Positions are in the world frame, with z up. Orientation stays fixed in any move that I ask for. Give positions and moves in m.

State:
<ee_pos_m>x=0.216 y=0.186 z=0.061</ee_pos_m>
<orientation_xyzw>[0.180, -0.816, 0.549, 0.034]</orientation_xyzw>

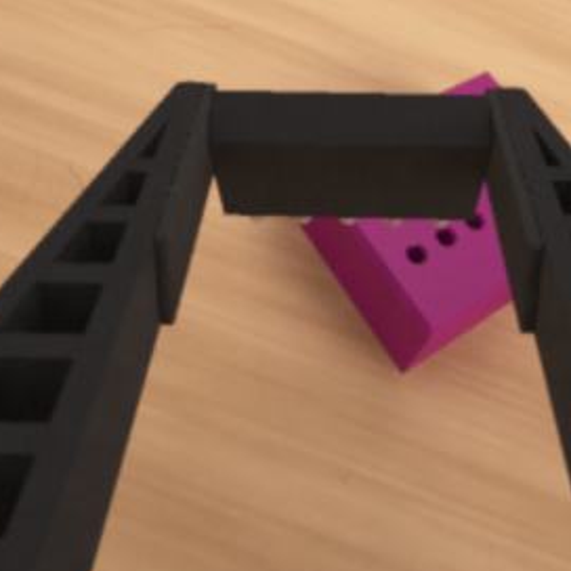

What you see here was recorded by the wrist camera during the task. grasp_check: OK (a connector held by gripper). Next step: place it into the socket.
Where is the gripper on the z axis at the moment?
0.061
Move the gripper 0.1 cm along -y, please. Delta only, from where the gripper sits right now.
x=0.000 y=-0.001 z=0.000
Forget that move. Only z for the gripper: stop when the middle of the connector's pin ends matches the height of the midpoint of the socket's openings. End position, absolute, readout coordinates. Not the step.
x=0.216 y=0.186 z=0.044
